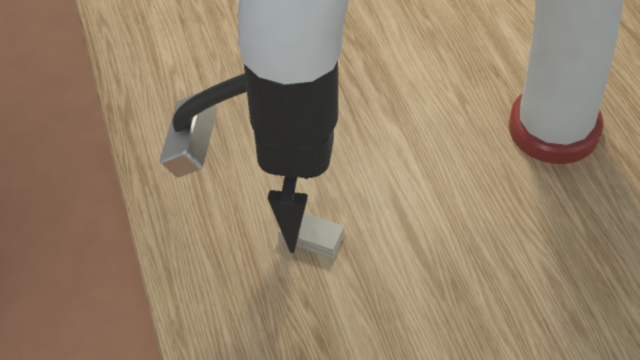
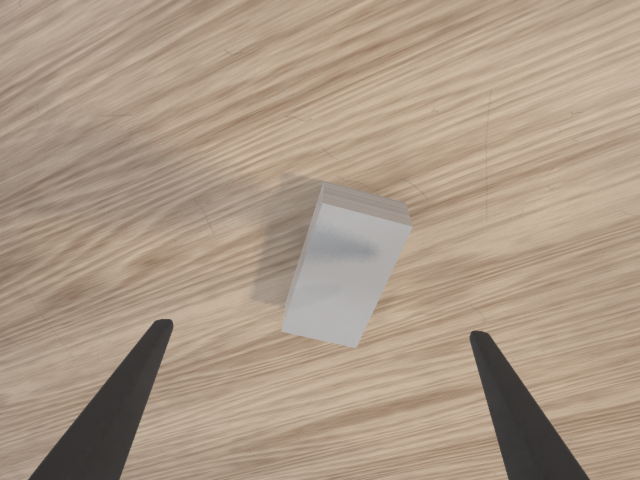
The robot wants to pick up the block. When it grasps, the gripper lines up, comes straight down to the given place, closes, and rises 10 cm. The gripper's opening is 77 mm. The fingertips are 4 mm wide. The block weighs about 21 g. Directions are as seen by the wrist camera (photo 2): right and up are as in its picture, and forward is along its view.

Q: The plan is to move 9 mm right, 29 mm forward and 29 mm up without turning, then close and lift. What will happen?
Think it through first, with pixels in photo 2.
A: Open fingertips: [231, 218] and [467, 226]
Their height above the table: 5 mm
Way in: clear.
The fingers overlap it by 10 mm from their tips.
Width at the pads: 29 mm
Once gripped, the pads press on it about 10° from head-on.
Weight: about 21 g
Center of mass: [341, 269], 18 mm horizontally from the middle of where it's gripped
The pads can hold that.
Answer: It's held firmly, and lifts cleanly.

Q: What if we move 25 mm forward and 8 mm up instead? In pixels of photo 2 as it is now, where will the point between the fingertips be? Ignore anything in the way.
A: [320, 287]
